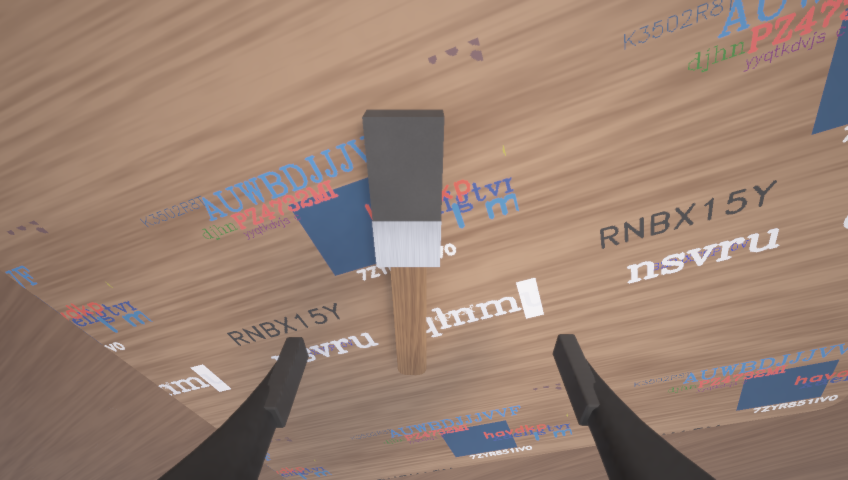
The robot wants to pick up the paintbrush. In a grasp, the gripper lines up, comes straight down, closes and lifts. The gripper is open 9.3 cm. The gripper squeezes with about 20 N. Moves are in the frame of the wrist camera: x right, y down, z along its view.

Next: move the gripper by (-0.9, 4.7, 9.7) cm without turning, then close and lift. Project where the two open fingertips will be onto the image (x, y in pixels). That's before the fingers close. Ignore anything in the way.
(344, 371) and (484, 370)

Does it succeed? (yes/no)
no

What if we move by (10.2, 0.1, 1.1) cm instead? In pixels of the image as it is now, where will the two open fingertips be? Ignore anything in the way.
(564, 339) and (795, 337)

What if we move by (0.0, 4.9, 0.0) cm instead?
(306, 475) and (554, 474)

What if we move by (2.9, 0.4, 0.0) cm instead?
(384, 356) and (633, 354)

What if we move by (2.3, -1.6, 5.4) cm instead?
(384, 285) and (557, 282)

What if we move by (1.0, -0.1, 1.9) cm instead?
(344, 330) and (560, 327)

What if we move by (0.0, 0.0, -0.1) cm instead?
(305, 347) and (555, 344)

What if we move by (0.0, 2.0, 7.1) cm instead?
(348, 342) and (507, 340)

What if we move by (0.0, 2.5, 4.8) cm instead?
(338, 364) and (518, 363)
